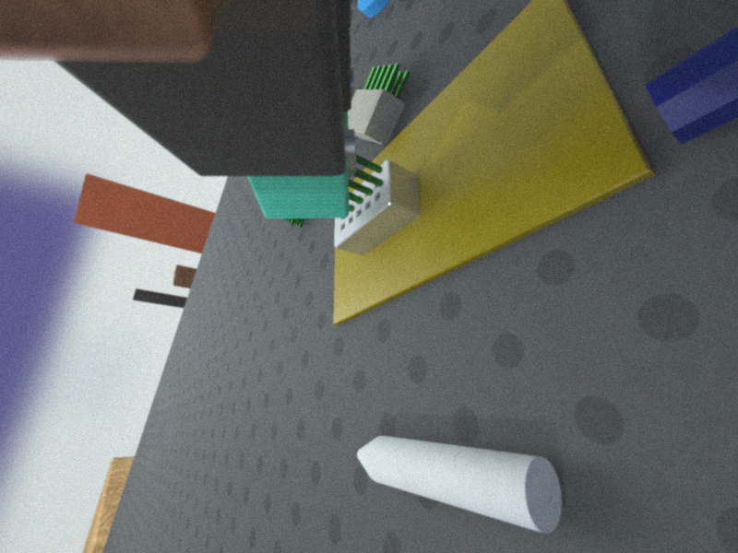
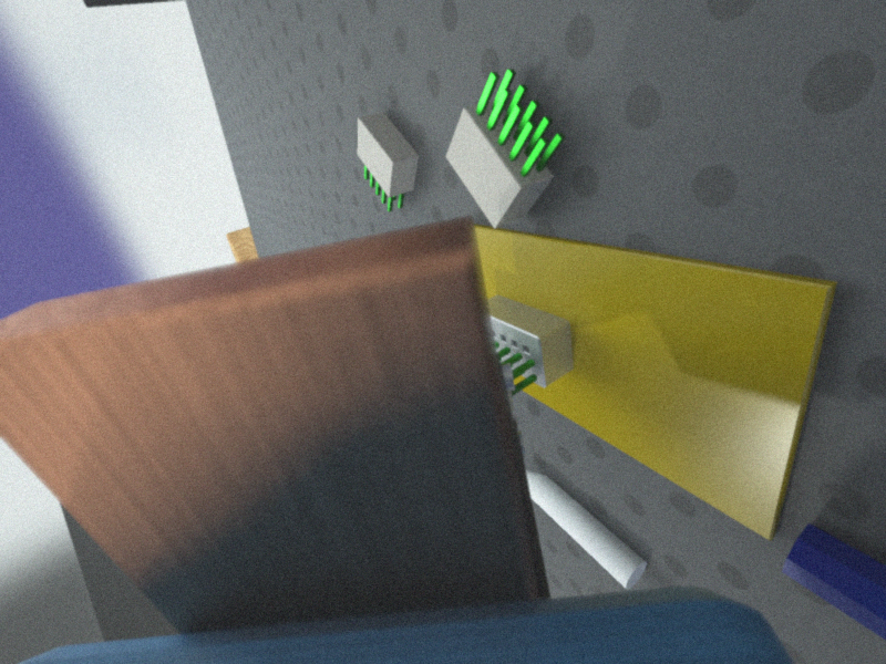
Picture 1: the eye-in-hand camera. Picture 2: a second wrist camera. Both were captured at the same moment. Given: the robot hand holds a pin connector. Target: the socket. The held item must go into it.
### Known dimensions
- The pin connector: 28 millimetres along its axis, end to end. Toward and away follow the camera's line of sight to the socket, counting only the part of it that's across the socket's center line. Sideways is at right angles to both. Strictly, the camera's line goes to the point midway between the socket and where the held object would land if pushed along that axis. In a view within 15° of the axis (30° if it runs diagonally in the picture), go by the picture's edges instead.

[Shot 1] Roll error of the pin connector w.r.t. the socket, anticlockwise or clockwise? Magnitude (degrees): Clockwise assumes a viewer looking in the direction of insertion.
0°
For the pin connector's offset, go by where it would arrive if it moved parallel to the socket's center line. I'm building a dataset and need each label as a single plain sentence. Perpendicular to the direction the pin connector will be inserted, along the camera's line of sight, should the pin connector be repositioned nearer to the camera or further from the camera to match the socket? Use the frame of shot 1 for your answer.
It should be repositioned further from the camera.
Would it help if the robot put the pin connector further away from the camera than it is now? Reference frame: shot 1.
Yes
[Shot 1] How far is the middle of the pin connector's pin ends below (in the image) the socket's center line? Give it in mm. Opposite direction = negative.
-4
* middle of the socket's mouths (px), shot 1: [358, 206]
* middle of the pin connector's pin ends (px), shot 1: [362, 194]
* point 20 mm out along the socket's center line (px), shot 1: [304, 184]
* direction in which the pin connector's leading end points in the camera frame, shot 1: [0.81, 0.24, 0.54]
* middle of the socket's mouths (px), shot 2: [504, 345]
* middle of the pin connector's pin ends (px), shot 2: [509, 356]
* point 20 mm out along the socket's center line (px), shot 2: [452, 374]
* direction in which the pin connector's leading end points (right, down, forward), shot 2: [0.82, -0.40, 0.41]
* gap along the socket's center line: 3 mm
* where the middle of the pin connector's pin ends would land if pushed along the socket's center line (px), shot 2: [516, 352]
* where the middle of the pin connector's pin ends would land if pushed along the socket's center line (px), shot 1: [369, 197]
